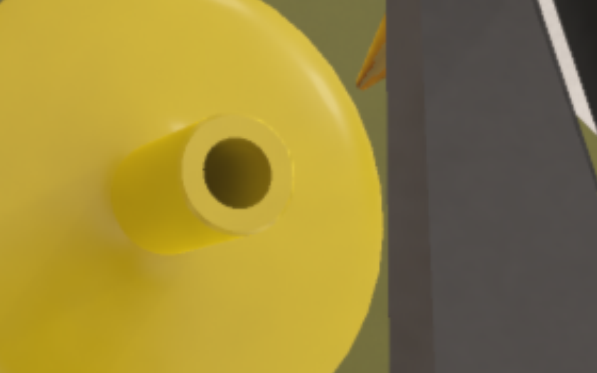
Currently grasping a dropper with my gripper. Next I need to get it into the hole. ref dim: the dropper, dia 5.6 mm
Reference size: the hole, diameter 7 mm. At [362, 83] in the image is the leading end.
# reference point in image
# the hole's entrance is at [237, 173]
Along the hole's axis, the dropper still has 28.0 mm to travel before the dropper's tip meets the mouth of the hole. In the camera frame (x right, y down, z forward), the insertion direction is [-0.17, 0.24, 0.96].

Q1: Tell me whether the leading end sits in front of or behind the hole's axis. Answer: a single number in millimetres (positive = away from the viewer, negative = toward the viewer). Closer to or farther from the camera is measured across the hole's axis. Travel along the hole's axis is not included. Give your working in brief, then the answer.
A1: Leading end at [362, 83], hole at [237, 173]
Gap along the axis ≈ 28.0 mm
Pushed straight in, it lands at [244, 130]
Its miss has a component of 22.2 px away from the viewer
Scale that way ≈ 9.61 px/mm
Offset = 22.2 / 9.61 = 2.3 mm
Answer: 2.3
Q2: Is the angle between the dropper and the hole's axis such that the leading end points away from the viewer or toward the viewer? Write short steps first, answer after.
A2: Leading end at [362, 83]
10 mm back along its center line: [391, 50]
If it were straight, that would be at [413, 63]
The difference has a component of 14.0 px toward the viewer
At about 11.37 px/mm, that's 14.0 / 11.37 = 1.2 mm
Its tail end leans asin(1.2 / 10) = 7° that way, so its leading end points away from the viewer
Answer: Away
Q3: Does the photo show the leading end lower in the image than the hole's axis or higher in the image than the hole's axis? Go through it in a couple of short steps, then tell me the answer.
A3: Leading end at [362, 83], hole at [237, 173]
Gap along the axis ≈ 28.0 mm
Pushed straight in, it lands at [244, 130]
Its miss has a component of 37.6 px toward the top of the picture
Scale that way ≈ 10.42 px/mm
Offset = 37.6 / 10.42 = 3.6 mm
Answer: Higher
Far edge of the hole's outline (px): [268, 161]
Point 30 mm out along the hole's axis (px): [365, 129]
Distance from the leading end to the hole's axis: 4.3 mm
